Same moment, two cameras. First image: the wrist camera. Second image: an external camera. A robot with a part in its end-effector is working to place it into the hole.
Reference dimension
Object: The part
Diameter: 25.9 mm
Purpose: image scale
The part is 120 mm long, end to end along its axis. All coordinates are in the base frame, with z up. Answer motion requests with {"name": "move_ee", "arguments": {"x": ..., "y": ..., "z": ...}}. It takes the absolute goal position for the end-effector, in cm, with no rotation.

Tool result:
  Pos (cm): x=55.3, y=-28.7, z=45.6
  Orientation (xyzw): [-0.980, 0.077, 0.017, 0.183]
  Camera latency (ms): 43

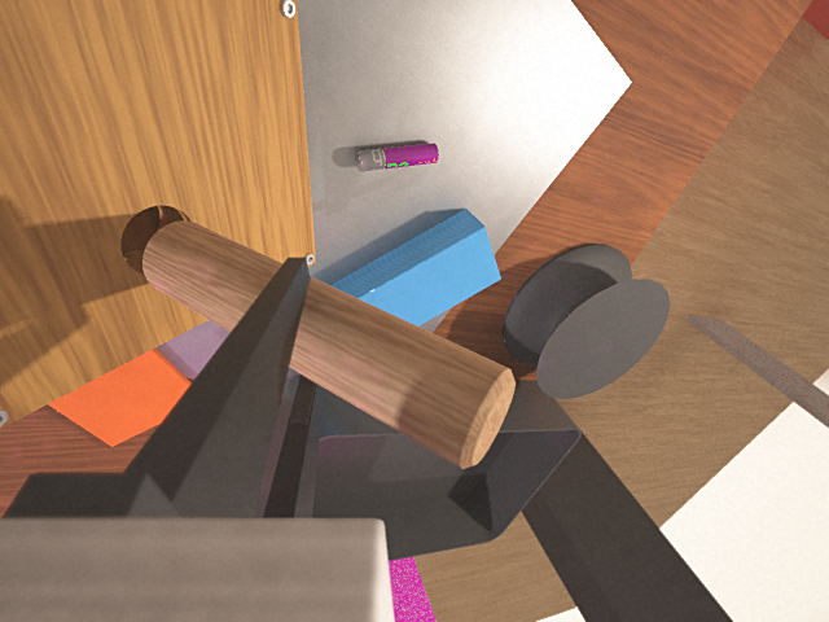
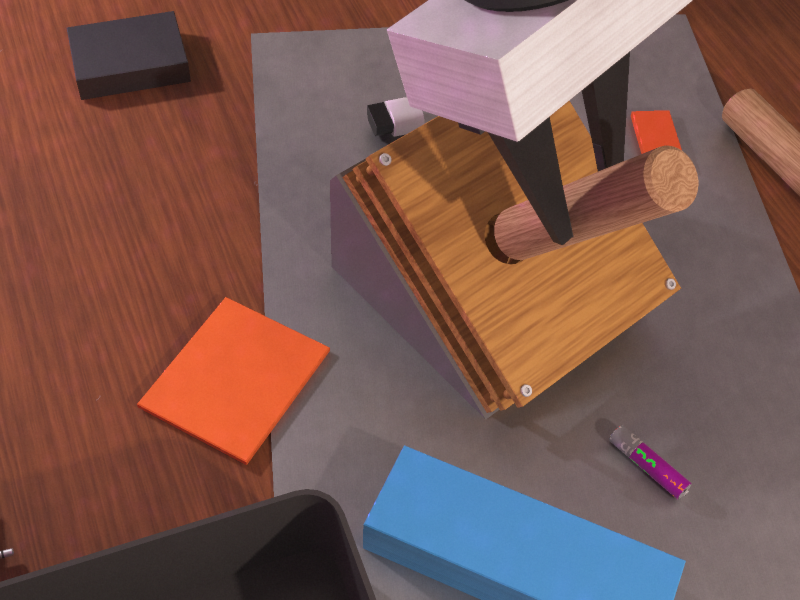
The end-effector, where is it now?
x=55.3, y=-28.7, z=45.6
